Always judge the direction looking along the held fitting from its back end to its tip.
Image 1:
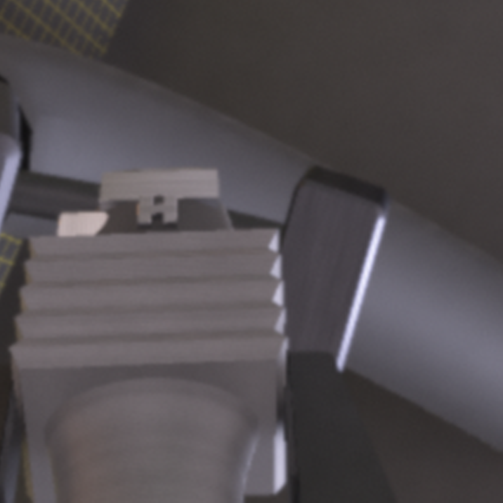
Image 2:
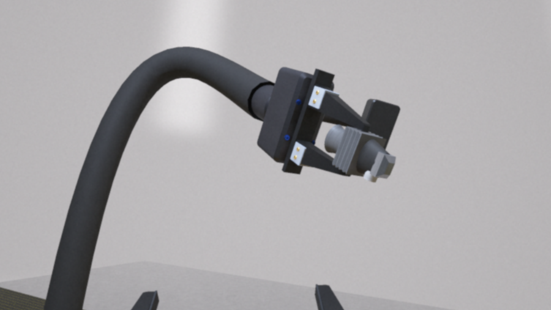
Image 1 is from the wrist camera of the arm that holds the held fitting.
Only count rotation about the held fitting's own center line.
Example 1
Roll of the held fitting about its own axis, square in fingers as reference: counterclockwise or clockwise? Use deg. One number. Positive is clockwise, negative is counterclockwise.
0.0
